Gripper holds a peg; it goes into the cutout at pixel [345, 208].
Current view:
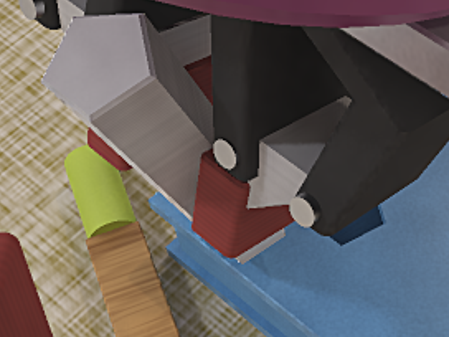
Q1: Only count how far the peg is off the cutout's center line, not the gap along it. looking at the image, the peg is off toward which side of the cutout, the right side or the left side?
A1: the left side
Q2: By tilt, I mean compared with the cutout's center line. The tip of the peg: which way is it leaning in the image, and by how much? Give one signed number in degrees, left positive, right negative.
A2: -12°
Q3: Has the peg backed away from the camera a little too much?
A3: No
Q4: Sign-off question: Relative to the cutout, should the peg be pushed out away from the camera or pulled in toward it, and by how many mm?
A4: Out away from the camera, 5.3 mm
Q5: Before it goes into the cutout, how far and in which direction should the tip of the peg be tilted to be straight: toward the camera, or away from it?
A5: 12° toward the camera
